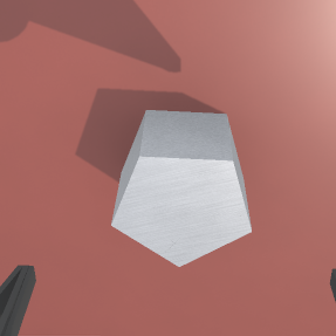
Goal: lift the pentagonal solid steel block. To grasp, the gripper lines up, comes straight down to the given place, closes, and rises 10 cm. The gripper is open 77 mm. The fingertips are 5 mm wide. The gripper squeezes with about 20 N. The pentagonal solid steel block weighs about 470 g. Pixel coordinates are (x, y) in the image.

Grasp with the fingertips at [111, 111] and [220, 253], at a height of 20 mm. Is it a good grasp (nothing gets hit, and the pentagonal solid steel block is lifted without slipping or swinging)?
Yes.
